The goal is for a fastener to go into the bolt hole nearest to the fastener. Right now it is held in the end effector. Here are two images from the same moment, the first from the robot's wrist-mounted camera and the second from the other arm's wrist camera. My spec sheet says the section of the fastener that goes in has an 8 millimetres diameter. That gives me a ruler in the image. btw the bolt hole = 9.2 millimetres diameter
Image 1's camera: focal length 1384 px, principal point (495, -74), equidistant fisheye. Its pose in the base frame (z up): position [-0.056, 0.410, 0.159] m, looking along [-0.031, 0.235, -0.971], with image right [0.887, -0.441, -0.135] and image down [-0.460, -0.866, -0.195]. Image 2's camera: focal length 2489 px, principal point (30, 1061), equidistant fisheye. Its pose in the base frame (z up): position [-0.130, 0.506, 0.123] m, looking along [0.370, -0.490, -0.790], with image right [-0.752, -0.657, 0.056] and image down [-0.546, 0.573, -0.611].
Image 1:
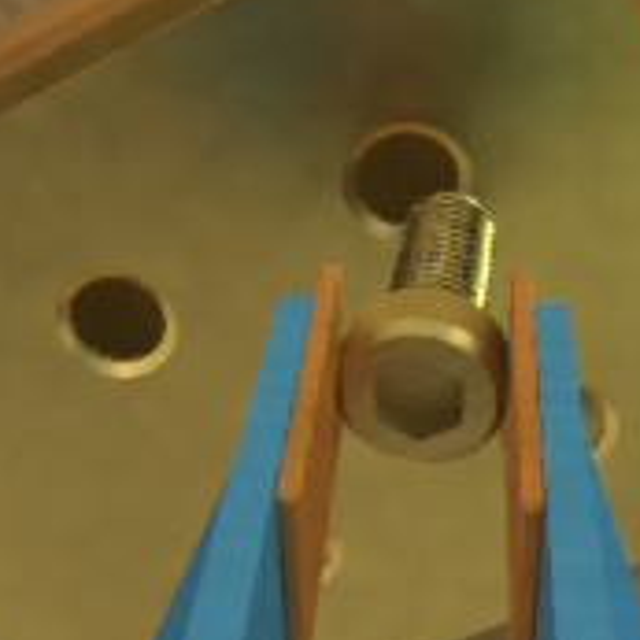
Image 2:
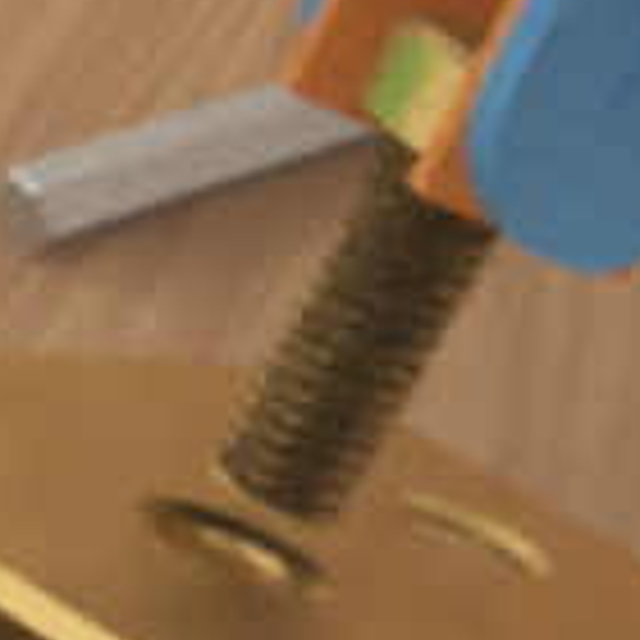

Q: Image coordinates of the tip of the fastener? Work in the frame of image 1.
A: (450, 231)
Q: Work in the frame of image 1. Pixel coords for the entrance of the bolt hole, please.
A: (407, 183)
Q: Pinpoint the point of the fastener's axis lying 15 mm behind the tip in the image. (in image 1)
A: (434, 316)
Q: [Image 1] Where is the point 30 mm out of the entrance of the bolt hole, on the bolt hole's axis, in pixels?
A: (422, 367)
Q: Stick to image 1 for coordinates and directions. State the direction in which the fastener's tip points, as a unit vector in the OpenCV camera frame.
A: [0.05, -0.24, 0.97]
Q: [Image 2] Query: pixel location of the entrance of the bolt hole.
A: (235, 545)
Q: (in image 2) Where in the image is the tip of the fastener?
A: (272, 496)
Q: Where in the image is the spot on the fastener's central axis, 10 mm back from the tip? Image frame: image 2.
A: (359, 340)
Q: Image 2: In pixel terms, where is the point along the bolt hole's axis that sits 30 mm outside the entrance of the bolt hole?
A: (471, 15)
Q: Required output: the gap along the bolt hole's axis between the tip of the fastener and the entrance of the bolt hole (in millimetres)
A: 2.0
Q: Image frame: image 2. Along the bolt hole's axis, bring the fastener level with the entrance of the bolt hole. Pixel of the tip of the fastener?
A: (257, 529)
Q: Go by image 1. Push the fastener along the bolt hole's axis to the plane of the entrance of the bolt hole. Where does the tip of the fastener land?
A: (449, 220)
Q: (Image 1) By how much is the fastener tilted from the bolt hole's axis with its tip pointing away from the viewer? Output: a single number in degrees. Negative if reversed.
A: +1
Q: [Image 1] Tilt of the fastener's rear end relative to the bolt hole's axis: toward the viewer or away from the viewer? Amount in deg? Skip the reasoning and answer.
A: 1 deg toward
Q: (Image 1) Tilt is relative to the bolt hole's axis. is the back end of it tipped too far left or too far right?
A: left
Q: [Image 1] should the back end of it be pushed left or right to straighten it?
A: right
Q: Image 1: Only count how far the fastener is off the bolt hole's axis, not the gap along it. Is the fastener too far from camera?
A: Yes
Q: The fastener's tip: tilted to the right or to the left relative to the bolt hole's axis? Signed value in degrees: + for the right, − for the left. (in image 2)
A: -5
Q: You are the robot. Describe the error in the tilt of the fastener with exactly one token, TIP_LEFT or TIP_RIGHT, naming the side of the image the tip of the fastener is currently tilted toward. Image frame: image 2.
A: TIP_LEFT
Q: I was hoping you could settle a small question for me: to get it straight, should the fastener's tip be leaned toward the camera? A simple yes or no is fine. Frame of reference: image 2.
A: Yes
